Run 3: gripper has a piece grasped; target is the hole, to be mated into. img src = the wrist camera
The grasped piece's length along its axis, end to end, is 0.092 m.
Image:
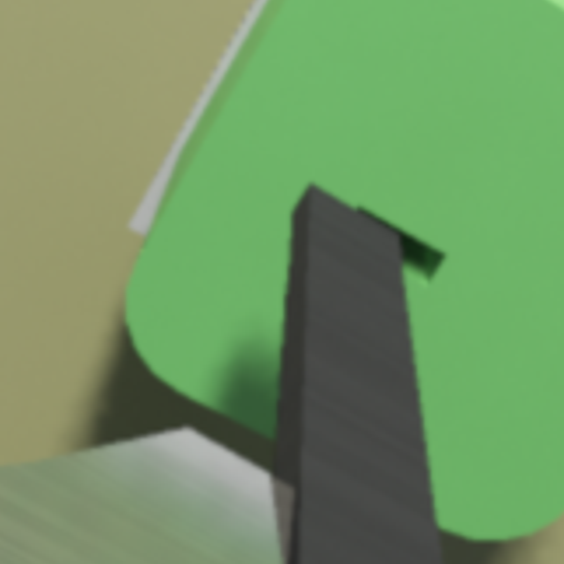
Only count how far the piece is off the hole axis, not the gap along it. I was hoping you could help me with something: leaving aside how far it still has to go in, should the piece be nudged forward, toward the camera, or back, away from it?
back

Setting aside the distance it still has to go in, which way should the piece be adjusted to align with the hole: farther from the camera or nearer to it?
Farther

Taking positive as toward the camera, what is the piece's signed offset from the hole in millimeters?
+6.7 mm

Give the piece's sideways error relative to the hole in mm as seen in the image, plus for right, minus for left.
-5.6 mm
